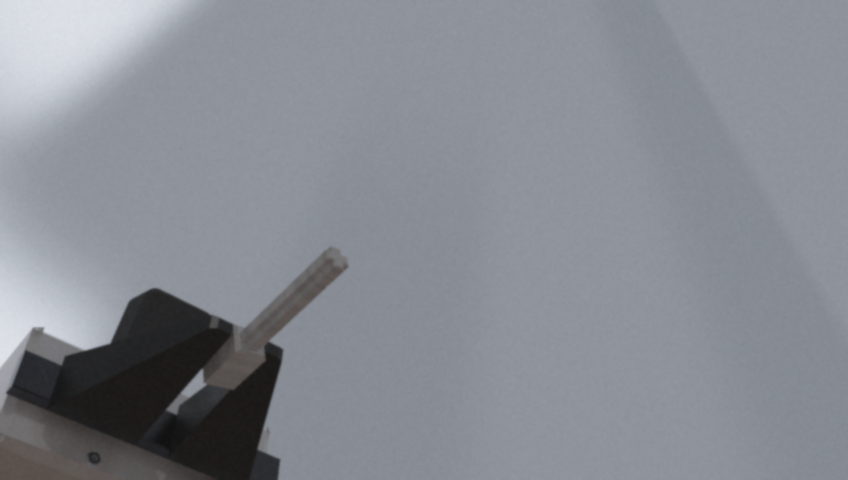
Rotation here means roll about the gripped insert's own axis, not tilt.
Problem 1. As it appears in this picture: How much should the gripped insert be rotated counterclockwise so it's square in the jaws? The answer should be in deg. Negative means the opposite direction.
-14
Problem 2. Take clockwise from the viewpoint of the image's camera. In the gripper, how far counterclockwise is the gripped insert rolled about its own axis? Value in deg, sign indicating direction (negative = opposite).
14
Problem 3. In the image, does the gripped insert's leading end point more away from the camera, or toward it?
Toward
